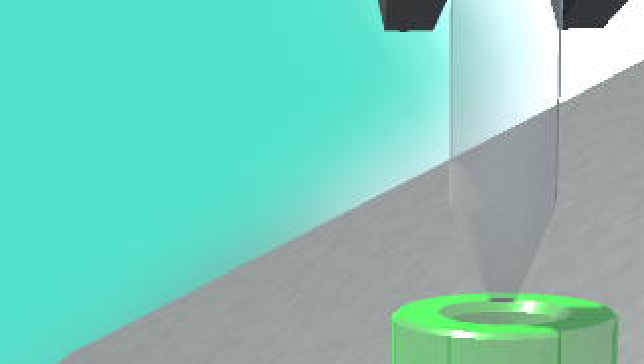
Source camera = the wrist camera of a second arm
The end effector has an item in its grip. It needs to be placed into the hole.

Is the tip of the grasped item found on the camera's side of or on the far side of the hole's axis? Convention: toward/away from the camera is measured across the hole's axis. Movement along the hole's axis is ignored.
Camera's side
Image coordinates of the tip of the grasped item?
(502, 299)
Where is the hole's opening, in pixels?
(505, 311)
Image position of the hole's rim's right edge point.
(562, 312)
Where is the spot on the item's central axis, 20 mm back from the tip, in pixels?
(506, 37)
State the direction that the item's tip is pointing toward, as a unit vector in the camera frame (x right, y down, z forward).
[0.00, 0.96, 0.29]
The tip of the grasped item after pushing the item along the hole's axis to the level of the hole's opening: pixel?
(502, 318)
